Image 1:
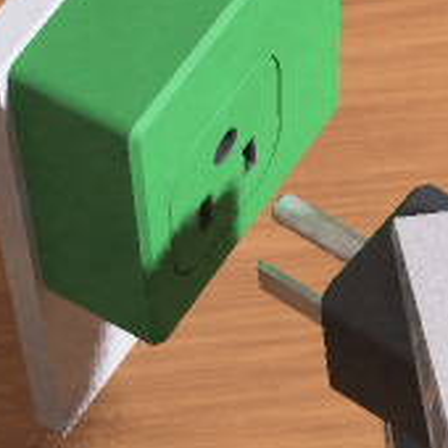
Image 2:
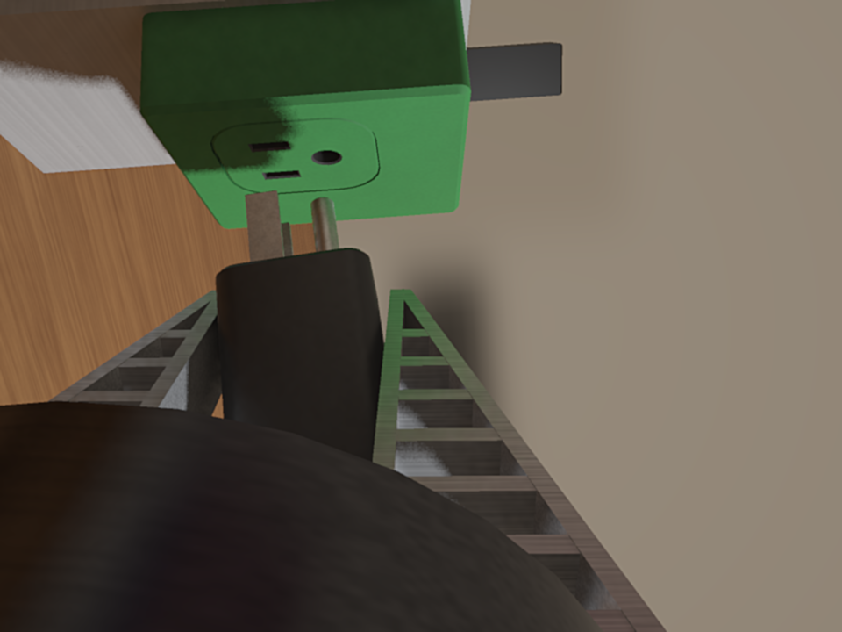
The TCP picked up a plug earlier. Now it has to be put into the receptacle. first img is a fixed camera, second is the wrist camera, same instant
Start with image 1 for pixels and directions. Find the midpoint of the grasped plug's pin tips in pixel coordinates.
(282, 227)
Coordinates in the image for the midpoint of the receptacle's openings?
(226, 167)
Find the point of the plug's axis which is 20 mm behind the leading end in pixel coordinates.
(385, 290)
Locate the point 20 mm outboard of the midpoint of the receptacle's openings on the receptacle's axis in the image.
(336, 224)
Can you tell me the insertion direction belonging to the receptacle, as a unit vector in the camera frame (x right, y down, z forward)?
[-0.87, -0.46, 0.21]
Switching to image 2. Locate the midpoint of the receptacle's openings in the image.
(299, 159)
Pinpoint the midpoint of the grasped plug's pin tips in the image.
(293, 206)
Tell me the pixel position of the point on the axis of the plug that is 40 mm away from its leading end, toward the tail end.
(313, 391)
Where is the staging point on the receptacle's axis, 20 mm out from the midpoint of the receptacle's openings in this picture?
(302, 245)
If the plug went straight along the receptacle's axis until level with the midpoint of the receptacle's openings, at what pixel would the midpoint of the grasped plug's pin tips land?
(291, 150)
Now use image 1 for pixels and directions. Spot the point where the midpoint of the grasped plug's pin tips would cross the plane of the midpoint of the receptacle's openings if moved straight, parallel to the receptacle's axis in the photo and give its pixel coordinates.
(212, 190)
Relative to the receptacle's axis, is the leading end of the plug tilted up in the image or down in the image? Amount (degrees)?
Up, 3 degrees
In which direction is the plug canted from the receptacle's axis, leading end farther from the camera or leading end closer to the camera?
Farther
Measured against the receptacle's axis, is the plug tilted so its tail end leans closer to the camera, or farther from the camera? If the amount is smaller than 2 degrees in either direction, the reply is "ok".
Closer
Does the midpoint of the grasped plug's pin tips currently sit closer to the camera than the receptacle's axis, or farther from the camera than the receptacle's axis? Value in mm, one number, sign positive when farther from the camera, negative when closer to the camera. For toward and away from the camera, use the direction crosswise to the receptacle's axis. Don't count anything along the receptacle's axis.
-1.1
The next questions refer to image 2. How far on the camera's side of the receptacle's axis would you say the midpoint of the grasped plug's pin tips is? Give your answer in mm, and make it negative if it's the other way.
4.1
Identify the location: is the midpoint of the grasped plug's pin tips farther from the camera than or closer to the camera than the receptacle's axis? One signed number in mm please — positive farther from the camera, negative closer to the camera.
-4.1
